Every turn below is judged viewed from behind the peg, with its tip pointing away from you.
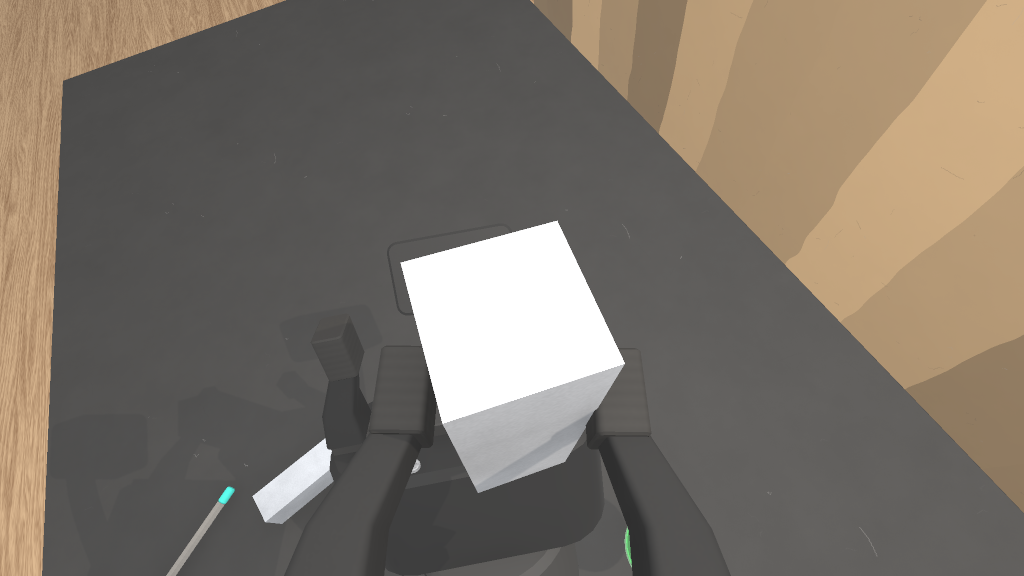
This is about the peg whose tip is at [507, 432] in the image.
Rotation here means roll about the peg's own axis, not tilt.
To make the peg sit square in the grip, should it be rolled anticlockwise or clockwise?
Clockwise
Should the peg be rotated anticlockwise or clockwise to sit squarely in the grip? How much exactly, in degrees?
19.0° clockwise
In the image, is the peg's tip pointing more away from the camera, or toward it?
Away
